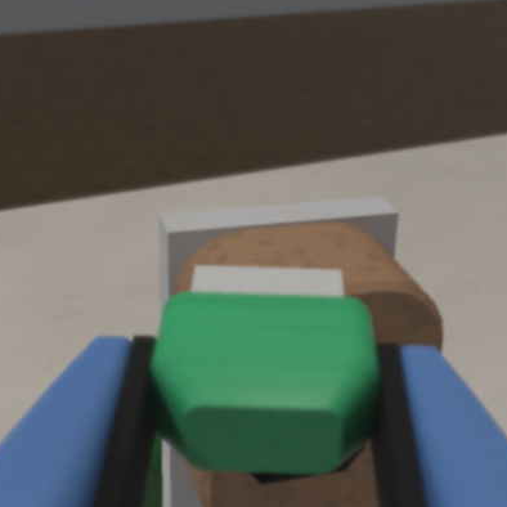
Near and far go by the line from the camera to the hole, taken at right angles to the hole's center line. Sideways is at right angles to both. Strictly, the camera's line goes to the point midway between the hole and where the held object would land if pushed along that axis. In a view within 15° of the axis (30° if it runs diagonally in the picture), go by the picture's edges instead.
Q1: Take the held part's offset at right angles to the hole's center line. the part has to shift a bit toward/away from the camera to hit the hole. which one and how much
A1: away, 26.8 mm
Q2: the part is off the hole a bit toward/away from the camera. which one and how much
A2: toward, 26.8 mm
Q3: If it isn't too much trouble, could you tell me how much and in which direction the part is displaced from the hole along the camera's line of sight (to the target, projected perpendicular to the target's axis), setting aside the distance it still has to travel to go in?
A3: 26.8 mm toward the camera
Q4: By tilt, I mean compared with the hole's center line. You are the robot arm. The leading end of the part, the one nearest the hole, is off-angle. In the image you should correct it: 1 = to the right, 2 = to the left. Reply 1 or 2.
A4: 2
